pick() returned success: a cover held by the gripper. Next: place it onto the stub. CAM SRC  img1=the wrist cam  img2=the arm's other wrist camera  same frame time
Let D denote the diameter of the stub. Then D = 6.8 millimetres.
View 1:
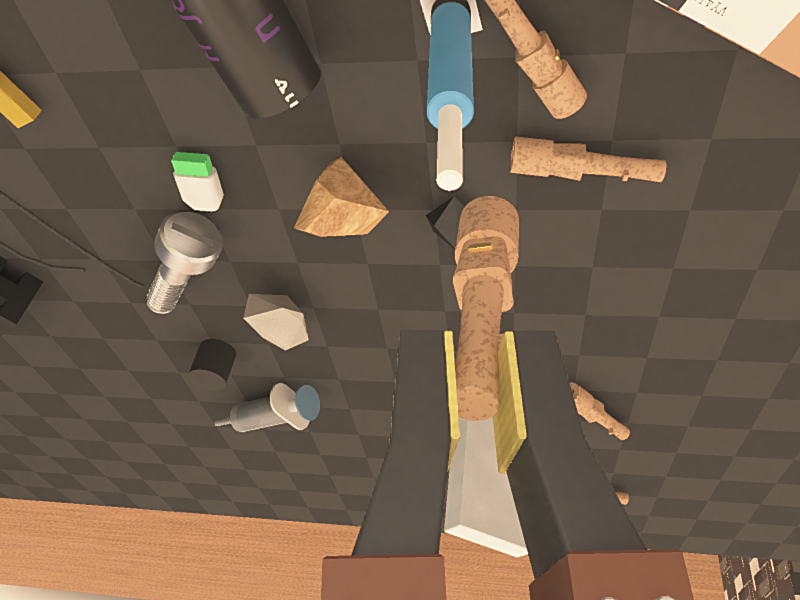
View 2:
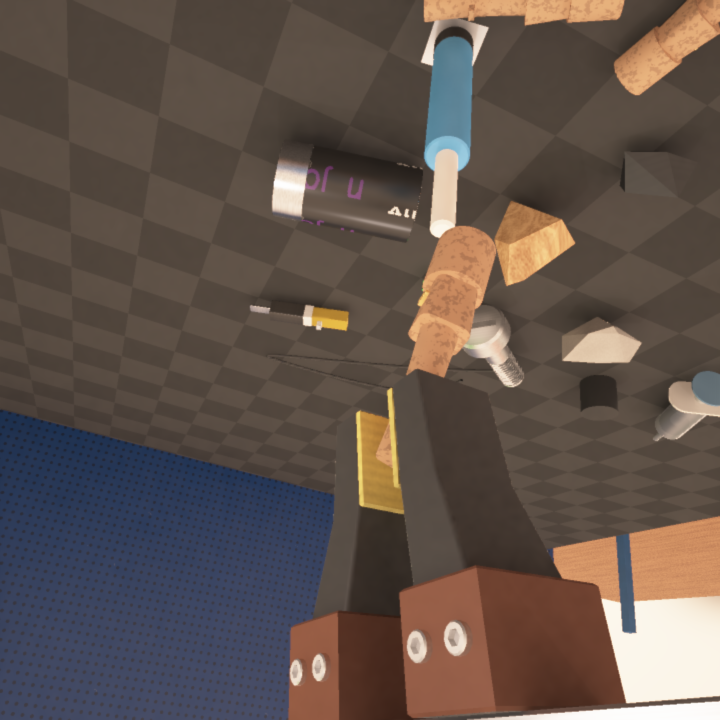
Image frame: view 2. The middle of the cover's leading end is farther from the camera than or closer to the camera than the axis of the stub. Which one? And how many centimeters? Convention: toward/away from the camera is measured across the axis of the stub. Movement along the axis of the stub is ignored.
closer, 0.76 cm

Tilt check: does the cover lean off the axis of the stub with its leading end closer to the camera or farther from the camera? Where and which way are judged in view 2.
farther

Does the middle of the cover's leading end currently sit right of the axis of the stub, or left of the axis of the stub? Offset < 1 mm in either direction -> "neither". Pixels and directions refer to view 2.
right

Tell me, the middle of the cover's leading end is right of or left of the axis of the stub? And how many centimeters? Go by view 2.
right, 0.66 cm
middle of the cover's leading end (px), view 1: (489, 221)
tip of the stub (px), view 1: (449, 182)
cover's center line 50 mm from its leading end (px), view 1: (477, 360)
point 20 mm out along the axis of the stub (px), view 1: (449, 235)
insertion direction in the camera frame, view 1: [0.04, -0.76, 0.65]
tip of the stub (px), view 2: (442, 231)
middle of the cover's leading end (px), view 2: (467, 247)
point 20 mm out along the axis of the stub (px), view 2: (438, 286)
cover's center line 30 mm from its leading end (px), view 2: (436, 340)
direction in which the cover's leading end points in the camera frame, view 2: [0.32, -0.79, 0.52]
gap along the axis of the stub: 1.35 cm
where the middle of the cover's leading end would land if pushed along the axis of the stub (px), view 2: (468, 210)
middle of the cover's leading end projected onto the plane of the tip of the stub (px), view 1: (487, 186)

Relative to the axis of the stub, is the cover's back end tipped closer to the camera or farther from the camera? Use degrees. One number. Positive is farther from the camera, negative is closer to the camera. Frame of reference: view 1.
-11

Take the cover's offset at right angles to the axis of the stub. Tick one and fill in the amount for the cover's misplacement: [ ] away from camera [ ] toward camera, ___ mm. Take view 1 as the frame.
Away from camera, 1.7 mm
